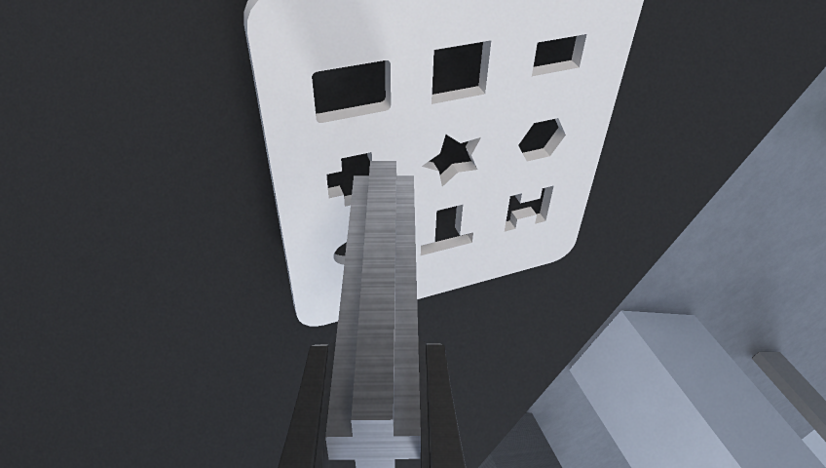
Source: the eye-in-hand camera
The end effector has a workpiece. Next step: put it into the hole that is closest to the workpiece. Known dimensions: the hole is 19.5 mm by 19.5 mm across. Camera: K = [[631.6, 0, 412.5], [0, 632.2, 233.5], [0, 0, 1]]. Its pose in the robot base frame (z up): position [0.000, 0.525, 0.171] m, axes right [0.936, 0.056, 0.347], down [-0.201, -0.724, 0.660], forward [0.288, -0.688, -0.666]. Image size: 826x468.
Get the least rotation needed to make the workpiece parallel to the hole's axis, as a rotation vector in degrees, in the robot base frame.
[5, 20, 0]
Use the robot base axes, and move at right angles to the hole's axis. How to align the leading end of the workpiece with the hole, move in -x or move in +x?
-x
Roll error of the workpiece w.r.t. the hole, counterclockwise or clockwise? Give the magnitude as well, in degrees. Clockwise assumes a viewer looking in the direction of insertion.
0°
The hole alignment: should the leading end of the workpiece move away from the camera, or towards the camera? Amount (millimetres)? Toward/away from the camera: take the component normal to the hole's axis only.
Away, 7.6 mm
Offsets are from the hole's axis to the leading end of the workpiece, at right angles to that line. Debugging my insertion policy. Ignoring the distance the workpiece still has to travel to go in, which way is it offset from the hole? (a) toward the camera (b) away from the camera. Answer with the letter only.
a
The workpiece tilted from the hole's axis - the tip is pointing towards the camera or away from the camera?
Away
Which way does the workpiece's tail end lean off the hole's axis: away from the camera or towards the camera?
Towards
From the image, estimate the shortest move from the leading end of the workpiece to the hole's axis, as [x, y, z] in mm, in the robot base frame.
[-3.2, -9.3, 0.0]
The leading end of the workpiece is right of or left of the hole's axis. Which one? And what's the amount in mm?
Right, 6.3 mm
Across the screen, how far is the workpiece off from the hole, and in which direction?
6.3 mm to the right
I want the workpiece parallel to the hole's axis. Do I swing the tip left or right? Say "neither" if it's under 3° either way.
Left
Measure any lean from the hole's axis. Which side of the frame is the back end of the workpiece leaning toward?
Left
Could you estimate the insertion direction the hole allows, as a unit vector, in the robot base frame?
[0.00, 0.00, -1.00]
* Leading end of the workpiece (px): (384, 186)
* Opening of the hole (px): (357, 180)
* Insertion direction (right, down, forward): [-0.35, -0.66, 0.67]
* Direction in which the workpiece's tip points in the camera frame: [-0.01, -0.62, 0.78]
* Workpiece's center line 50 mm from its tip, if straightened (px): (451, 315)
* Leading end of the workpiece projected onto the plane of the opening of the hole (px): (367, 154)
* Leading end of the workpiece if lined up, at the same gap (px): (373, 212)
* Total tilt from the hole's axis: 20°
